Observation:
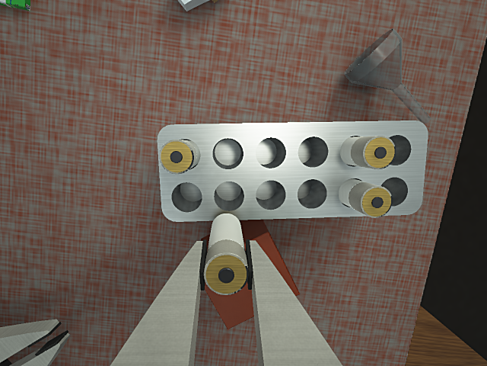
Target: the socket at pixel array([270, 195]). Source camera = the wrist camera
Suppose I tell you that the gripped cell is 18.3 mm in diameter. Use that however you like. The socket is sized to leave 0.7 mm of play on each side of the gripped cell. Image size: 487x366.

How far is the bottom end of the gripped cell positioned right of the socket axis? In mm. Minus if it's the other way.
-29.4
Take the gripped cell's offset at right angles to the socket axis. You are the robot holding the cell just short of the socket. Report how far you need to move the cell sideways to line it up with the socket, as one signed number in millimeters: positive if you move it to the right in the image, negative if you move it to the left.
+29.4 mm
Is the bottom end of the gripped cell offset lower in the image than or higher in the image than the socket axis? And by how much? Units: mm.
18.4 mm lower
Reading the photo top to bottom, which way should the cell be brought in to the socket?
Toward the top
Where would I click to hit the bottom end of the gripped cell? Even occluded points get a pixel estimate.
x=226, y=227
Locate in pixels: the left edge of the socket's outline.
x=255, y=195
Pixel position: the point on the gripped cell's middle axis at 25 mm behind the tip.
x=226, y=240
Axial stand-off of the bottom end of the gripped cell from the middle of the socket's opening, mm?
Unclear from nearly end-on: probably 8 to 28 mm. A look from the side would help.
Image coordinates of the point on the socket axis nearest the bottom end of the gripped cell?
x=273, y=198
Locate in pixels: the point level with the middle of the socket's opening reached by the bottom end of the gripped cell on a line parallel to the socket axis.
x=226, y=222
